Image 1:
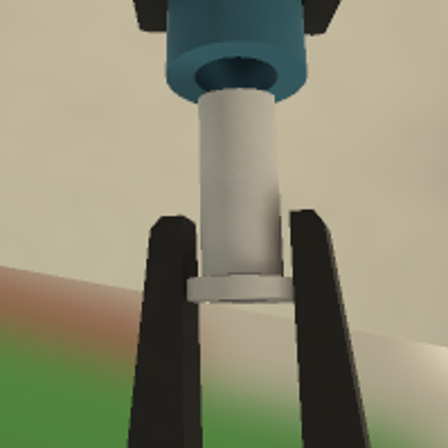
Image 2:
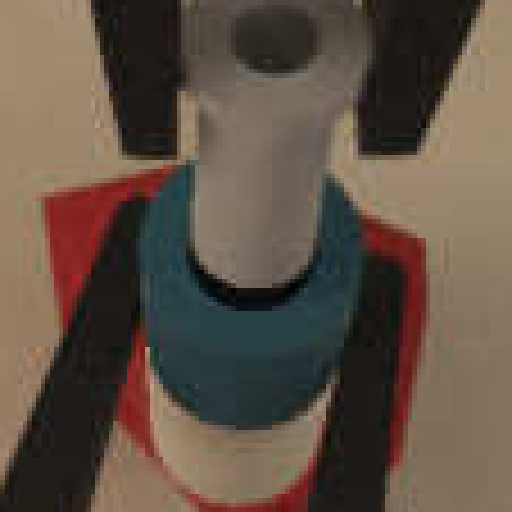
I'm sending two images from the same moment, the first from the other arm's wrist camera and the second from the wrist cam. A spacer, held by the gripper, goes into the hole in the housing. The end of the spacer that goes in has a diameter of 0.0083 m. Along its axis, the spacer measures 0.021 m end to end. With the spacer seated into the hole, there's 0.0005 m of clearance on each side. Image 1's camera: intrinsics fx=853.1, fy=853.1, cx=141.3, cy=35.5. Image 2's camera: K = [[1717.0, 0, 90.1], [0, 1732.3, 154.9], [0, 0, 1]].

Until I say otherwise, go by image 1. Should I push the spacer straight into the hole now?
No. Tilt the spacer's tail end 11° toward the viewer, pivoting on its tip. Then push it straight in.
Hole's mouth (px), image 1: (236, 77)
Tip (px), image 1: (236, 99)
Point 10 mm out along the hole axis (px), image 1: (238, 161)
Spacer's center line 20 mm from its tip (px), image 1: (242, 290)
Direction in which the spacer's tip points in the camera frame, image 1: [0.01, -0.94, 0.35]
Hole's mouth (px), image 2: (251, 247)
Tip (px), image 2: (253, 235)
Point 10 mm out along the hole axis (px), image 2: (257, 191)
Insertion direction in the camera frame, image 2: [0.05, 0.41, 0.91]
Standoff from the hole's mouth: 2.8 mm
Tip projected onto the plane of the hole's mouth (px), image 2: (251, 250)
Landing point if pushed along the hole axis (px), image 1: (235, 76)
